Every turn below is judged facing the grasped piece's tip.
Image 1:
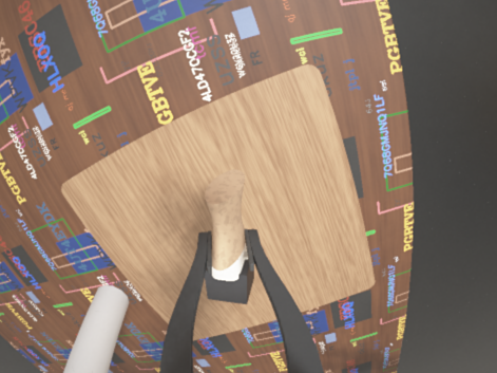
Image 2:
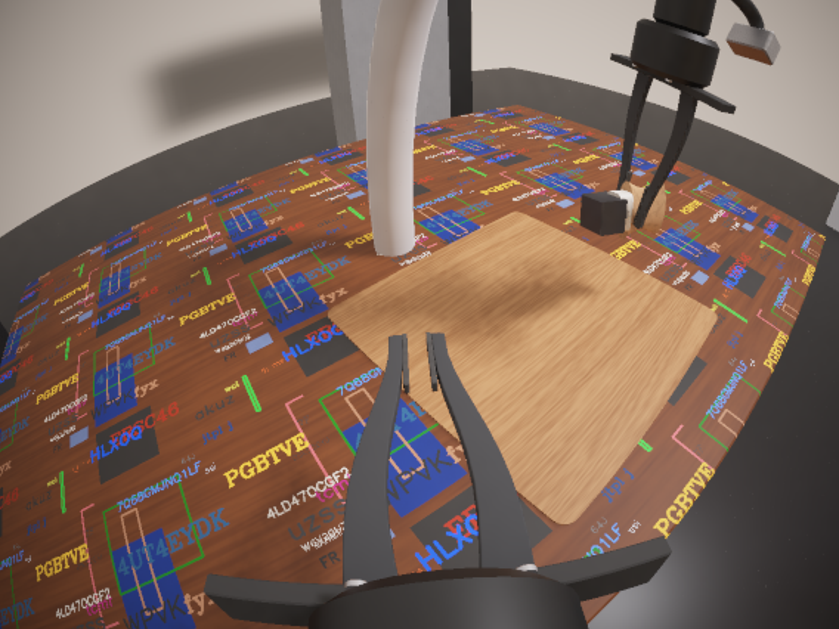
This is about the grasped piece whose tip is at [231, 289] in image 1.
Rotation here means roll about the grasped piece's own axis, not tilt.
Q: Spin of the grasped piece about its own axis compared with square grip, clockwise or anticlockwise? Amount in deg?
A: 17° anticlockwise
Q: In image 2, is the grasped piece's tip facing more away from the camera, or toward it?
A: Toward
